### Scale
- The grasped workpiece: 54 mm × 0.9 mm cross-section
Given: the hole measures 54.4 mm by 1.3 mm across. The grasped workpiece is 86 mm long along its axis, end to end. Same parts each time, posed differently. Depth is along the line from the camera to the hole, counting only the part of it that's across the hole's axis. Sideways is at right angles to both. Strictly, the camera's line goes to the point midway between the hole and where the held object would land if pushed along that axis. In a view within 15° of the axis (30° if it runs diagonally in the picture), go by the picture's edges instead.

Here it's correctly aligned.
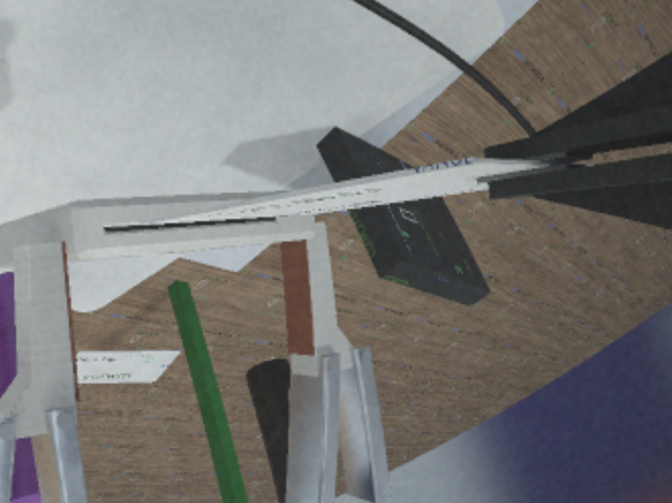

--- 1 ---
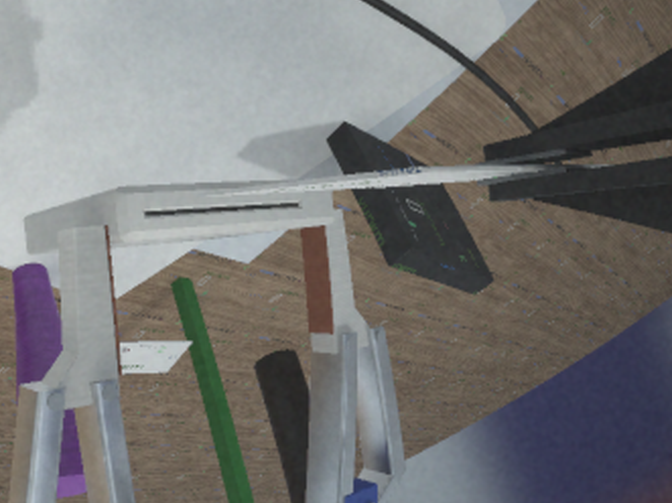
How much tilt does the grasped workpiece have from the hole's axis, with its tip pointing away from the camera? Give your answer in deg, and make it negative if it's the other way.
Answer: +15
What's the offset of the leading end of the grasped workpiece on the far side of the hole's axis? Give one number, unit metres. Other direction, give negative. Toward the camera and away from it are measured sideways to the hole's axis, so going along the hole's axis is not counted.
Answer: +0.0024
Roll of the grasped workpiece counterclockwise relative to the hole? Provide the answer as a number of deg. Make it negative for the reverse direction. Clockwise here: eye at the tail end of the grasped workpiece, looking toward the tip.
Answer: 0

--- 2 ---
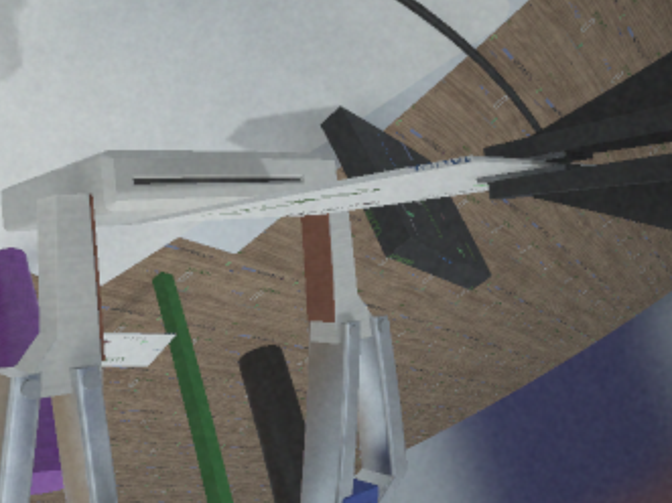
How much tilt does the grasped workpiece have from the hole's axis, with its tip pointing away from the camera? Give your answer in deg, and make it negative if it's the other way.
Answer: +1
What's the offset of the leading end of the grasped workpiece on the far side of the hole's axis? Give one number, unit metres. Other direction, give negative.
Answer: -0.0059
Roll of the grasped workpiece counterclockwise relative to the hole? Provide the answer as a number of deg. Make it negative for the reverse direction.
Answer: 0

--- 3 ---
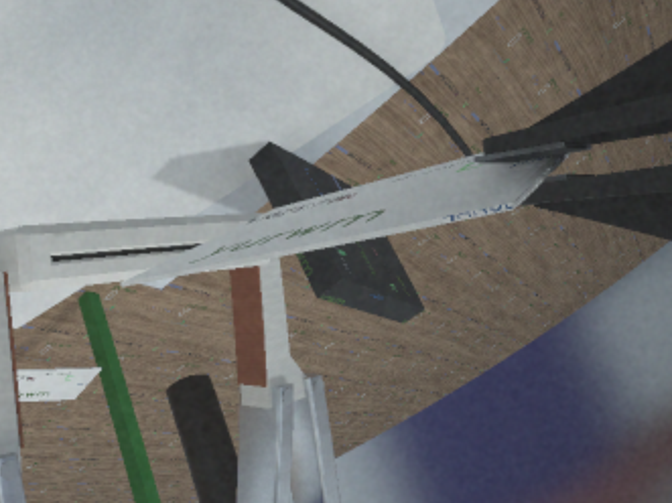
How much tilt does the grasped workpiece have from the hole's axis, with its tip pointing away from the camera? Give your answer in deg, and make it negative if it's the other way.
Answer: 0
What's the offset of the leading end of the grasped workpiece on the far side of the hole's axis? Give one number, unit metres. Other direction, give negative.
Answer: +0.0077
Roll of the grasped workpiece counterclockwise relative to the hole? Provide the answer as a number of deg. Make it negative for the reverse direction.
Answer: +15

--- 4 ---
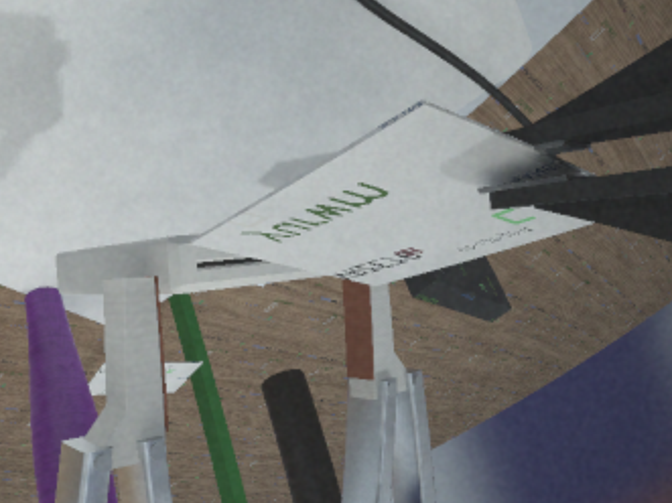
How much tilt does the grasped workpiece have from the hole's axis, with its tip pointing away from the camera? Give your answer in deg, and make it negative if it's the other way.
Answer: +12
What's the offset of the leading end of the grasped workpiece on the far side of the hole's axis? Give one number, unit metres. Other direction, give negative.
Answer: -0.0083
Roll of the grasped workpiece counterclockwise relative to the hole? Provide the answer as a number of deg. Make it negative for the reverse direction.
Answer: -17

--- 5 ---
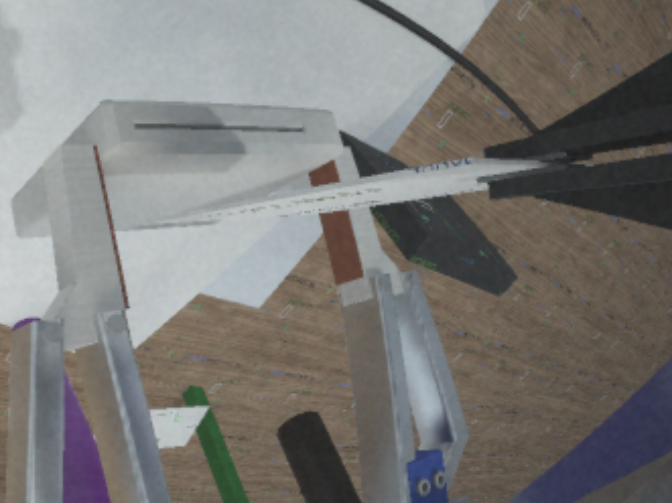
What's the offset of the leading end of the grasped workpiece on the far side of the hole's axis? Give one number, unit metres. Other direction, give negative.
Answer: -0.0163
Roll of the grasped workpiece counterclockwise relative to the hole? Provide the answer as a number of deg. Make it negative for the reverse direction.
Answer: 0
